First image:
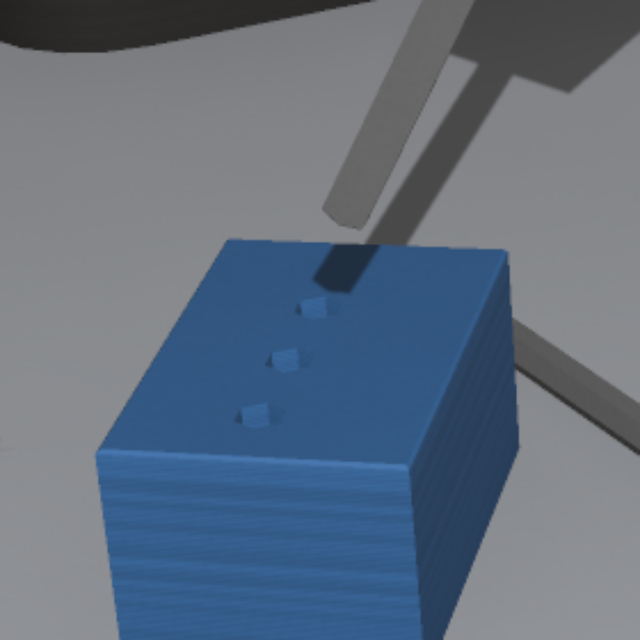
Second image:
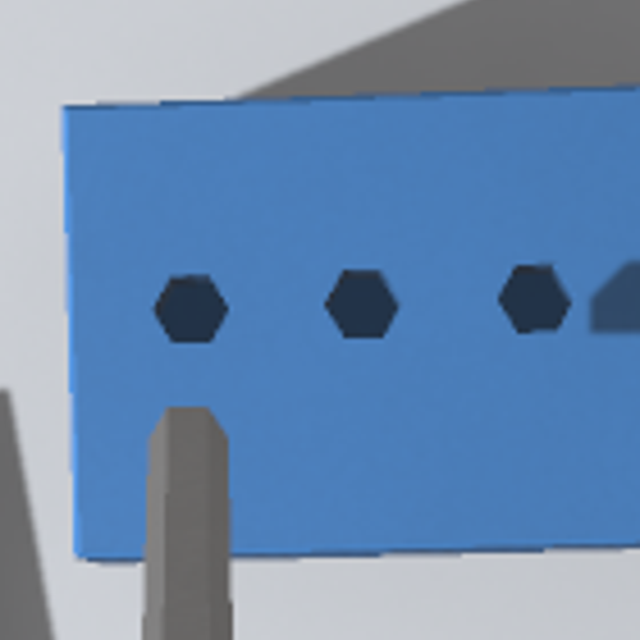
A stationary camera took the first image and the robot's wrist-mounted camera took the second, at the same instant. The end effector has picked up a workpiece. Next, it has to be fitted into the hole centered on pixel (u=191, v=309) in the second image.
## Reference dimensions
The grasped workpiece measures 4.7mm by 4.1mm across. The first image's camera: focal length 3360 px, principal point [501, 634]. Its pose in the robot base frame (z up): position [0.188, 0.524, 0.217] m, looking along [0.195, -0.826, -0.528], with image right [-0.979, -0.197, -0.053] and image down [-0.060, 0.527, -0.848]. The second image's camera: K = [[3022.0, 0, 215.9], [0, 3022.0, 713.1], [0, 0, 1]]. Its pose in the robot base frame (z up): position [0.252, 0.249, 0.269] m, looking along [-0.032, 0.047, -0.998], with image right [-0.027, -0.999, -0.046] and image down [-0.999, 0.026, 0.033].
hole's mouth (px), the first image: [260, 415]
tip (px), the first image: [343, 216]
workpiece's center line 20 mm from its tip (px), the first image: [434, 30]
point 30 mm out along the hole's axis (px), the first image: [229, 117]
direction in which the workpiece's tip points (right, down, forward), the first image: [-0.42, 0.74, 0.53]
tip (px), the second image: [188, 436]
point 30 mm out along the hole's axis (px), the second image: [161, 254]
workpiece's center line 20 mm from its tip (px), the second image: [187, 592]
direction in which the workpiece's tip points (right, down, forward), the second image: [-0.01, -0.49, 0.87]
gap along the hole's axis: 20.4 mm
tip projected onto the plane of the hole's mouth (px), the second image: [205, 454]
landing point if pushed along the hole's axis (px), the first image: [361, 416]

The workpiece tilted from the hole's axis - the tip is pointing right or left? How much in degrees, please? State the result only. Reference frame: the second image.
left, 2.7 degrees

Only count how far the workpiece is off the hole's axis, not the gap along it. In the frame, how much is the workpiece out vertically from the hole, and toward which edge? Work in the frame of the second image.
9.5 mm, toward the bottom edge

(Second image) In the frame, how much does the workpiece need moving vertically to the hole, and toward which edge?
9.5 mm, toward the top edge

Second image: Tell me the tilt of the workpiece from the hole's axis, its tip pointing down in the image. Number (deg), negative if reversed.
-27.7

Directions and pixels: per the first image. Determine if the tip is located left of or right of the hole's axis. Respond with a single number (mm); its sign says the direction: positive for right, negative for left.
9.3

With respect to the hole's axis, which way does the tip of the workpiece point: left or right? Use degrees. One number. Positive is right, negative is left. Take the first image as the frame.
-27.2

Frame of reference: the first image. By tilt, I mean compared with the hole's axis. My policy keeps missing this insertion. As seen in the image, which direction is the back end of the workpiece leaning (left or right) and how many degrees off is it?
Right, 27.2 degrees
